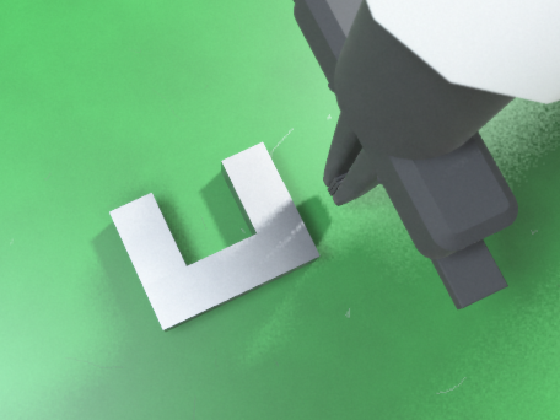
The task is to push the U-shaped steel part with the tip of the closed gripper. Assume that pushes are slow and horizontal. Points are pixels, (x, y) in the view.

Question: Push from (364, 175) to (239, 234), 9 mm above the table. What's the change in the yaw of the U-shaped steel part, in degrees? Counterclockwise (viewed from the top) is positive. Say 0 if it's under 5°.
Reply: 0

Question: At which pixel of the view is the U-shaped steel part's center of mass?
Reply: (218, 245)
